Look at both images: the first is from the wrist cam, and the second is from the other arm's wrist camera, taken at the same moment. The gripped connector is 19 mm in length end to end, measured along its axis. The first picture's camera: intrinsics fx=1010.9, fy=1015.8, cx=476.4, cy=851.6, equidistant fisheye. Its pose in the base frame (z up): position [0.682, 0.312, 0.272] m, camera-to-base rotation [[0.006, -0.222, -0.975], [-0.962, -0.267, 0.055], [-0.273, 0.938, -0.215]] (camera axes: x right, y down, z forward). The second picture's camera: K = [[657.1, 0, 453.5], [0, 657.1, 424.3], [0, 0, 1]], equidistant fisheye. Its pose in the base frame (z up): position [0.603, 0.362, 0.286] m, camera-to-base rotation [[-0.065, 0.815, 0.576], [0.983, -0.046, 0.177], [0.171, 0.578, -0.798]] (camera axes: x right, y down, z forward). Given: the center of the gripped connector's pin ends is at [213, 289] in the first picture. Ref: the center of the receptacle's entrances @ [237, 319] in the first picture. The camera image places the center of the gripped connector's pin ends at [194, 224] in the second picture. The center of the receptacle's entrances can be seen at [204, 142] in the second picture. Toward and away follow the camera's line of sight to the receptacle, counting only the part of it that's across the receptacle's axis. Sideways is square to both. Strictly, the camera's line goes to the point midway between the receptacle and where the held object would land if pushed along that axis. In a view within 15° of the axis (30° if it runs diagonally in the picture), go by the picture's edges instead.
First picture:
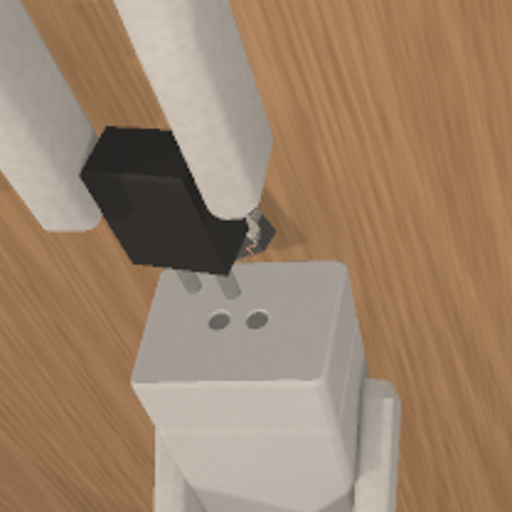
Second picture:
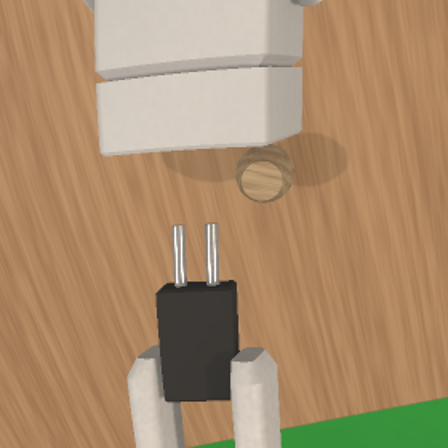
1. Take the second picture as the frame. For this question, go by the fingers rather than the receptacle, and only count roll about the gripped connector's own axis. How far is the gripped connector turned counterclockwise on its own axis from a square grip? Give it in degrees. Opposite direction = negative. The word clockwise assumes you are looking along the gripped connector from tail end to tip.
-12
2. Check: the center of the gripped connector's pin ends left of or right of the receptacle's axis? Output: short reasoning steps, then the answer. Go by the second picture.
Tip at [194, 224], receptacle at [204, 142]
Gap along the axis ≈ 8.2 mm
Pushed straight in, it lands at [190, 145]
Its miss has a component of 14.8 px left
Scale that way ≈ 9.79 px/mm
Offset = 14.8 / 9.79 = 1.5 mm
Answer: Left
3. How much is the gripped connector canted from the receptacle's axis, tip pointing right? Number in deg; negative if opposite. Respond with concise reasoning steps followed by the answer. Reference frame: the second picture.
Tip at [194, 224]
10 mm back along its center line: [198, 319]
If it were straight, that would be at [203, 315]
The difference has a component of 4.8 px left
At about 9.24 px/mm, that's 4.8 / 9.24 = 0.5 mm
Its tail end leans asin(0.5 / 10) = 3° that way, so its tip points right
Answer: 3
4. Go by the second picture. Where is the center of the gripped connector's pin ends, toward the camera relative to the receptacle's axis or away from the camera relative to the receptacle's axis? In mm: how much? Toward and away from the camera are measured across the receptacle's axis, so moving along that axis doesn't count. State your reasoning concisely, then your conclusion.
The second picture: tip at [194, 224], receptacle at [204, 142]
The first picture: tip at [213, 289], receptacle at [237, 319]
Let g be the gap along the axis, d the offset away from the second picture's camera, and s the offset to the right in the second picture
s ≈ -1.5 mm
In the second picture it looks 8.4 mm out along the axis: 1.0 g - 0.09 d = 8.4
In the first picture it looks -1.0 mm across the axis (right is positive): 0.75 d - 0.66 s = -1.0
Solving: g = 8.2 mm, d = -2.7 mm
Answer: Toward, 2.7 mm
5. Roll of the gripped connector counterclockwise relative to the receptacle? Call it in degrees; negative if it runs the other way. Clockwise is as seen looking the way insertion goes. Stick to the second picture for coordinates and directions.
-12
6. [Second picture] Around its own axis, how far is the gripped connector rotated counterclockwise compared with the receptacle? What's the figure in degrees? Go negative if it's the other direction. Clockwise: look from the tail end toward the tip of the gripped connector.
-12
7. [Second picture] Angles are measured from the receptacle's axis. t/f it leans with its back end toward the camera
true
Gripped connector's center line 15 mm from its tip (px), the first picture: [157, 181]
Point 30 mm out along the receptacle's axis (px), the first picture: [143, 64]
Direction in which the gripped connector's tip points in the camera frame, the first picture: [0.03, 0.01, 1.00]
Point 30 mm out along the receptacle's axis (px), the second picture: [226, 399]
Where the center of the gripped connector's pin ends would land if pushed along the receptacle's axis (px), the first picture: [235, 346]
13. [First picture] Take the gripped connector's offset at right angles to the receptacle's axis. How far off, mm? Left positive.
1.0 mm
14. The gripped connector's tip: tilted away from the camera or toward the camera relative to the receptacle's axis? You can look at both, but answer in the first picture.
Away
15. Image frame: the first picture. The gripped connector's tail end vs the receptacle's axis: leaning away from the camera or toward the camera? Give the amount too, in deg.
Toward, 7°
